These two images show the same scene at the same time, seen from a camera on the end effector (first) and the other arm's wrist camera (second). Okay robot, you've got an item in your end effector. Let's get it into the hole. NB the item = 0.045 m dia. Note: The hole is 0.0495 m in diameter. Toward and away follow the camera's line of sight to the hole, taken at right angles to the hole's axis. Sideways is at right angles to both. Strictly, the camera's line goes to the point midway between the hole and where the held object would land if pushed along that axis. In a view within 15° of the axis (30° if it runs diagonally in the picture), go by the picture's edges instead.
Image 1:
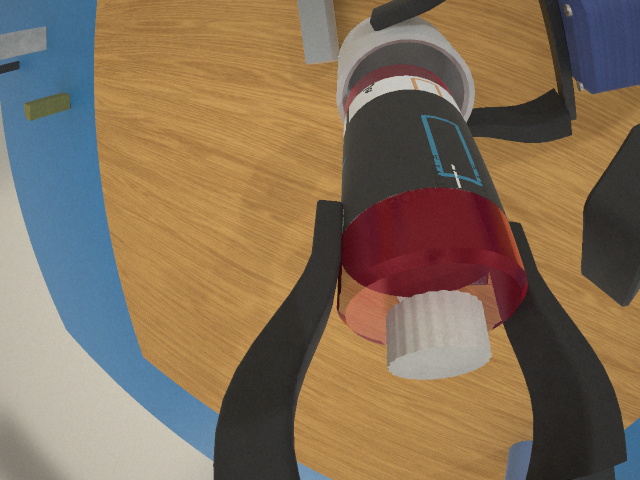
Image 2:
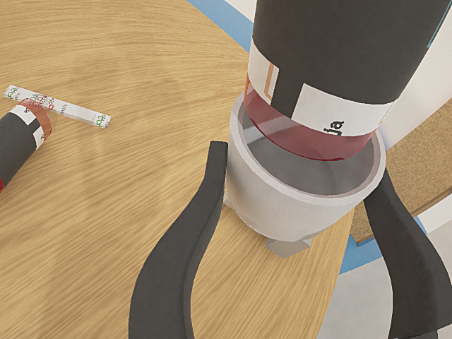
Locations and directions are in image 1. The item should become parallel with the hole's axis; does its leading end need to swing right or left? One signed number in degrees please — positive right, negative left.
-0.9
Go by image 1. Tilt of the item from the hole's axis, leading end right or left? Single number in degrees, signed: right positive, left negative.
0.9
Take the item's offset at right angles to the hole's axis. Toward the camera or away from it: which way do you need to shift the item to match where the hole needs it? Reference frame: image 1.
Toward
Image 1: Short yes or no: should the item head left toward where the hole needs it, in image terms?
No
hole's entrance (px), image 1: (407, 100)
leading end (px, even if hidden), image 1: (399, 112)
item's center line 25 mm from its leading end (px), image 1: (407, 147)
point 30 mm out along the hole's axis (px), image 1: (419, 140)
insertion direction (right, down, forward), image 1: [0.04, -0.77, 0.63]
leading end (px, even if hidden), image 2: (308, 110)
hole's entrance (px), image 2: (314, 127)
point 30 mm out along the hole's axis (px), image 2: (348, 53)
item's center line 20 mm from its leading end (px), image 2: (326, 62)
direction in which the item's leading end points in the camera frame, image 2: [-0.07, 0.53, 0.85]
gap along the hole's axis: 2.7 mm
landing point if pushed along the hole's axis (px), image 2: (305, 115)
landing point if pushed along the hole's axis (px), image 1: (398, 109)
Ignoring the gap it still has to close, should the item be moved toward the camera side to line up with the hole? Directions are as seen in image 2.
Yes
